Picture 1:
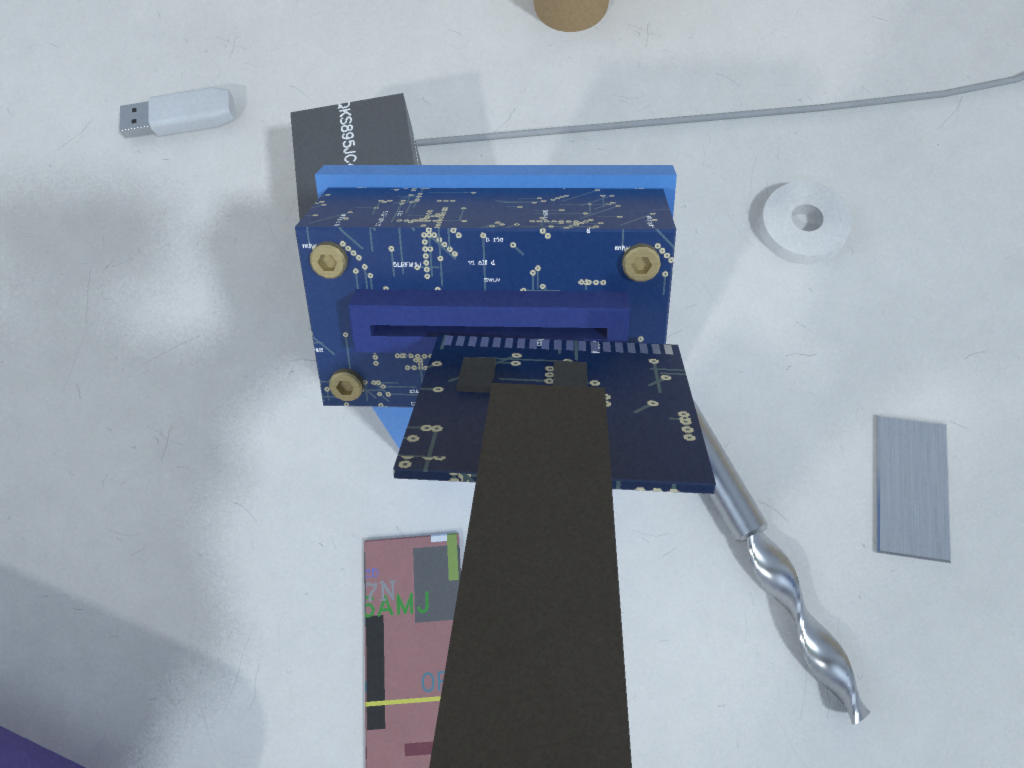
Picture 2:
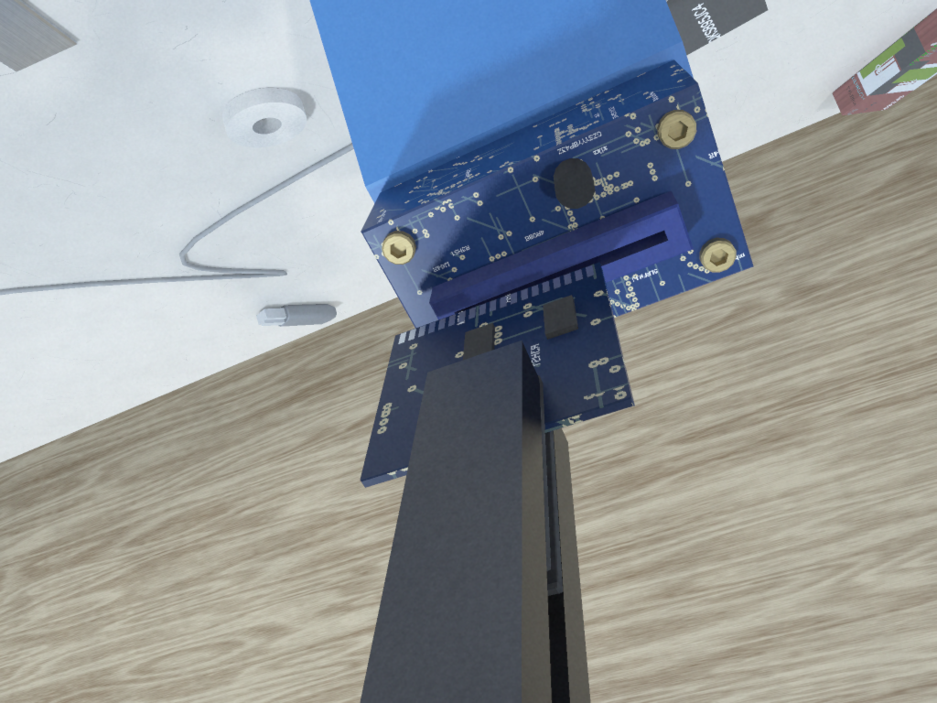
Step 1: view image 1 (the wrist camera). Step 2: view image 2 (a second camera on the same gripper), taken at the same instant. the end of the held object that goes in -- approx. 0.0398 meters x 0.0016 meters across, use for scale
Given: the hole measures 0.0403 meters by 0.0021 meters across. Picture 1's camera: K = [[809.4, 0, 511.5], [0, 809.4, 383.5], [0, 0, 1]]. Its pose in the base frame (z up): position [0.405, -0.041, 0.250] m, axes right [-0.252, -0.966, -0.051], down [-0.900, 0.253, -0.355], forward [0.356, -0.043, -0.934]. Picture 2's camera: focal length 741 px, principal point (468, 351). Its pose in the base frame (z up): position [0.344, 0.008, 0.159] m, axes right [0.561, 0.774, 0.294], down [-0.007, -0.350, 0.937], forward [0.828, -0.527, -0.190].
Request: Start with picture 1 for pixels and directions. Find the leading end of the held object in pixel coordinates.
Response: (557, 343)
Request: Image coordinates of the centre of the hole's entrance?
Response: (487, 332)
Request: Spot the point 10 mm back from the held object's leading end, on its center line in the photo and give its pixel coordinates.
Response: (556, 371)
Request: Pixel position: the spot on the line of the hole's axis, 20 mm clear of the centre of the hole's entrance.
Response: (476, 393)
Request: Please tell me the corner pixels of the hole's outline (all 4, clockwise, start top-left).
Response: (369, 324), (607, 328), (607, 339), (371, 336)
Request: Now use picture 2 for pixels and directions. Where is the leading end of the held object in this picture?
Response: (495, 303)
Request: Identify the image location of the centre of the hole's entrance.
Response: (557, 277)
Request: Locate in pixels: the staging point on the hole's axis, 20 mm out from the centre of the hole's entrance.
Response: (562, 332)
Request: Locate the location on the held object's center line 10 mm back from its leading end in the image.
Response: (494, 331)
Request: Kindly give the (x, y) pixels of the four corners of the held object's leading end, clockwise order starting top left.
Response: (395, 334), (599, 261), (601, 269), (399, 341)
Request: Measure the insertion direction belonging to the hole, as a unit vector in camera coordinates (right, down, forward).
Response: [0.06, -0.51, 0.86]
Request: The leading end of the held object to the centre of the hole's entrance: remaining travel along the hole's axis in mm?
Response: 2.3 mm
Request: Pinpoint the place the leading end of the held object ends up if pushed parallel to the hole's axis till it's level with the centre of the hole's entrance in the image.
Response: (495, 297)
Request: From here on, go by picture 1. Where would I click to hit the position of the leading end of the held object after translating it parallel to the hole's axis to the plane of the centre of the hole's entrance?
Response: (557, 337)
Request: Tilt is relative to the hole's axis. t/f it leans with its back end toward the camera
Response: true
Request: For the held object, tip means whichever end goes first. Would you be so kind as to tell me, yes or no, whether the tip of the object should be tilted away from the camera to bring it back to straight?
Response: No
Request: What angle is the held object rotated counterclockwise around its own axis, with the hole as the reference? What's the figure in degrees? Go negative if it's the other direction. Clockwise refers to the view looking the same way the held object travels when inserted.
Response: -2
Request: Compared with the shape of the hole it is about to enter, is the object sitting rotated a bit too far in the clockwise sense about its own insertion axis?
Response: Yes
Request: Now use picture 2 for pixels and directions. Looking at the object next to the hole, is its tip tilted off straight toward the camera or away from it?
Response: Its tip is tilted off toward the camera.
